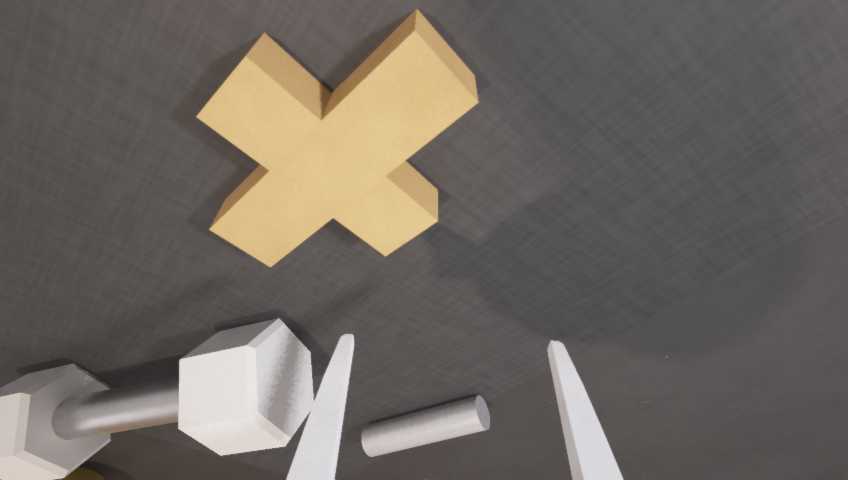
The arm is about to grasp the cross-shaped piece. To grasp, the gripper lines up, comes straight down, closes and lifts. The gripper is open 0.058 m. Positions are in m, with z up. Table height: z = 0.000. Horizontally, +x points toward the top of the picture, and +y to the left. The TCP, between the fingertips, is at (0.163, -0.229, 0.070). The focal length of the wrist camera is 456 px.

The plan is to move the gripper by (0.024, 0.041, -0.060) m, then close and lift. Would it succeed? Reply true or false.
true

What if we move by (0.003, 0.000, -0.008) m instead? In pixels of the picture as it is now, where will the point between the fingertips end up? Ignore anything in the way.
(451, 313)
